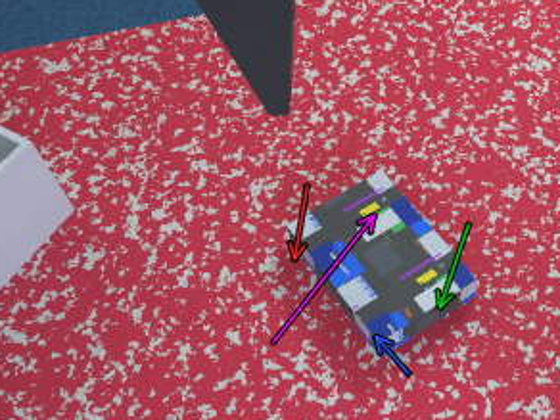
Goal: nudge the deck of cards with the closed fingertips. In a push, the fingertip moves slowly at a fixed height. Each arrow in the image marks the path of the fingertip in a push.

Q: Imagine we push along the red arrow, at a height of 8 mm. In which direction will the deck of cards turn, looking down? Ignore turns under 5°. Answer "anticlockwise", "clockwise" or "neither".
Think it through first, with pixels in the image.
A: The push goes from [307, 185] to [294, 258].
In the image, it goes mostly down.
The center of mass is at [381, 260].
The push's line passes left of the center of mass.
Pushing down, left of the center of mass, turns it counterclockwise.
Answer: anticlockwise
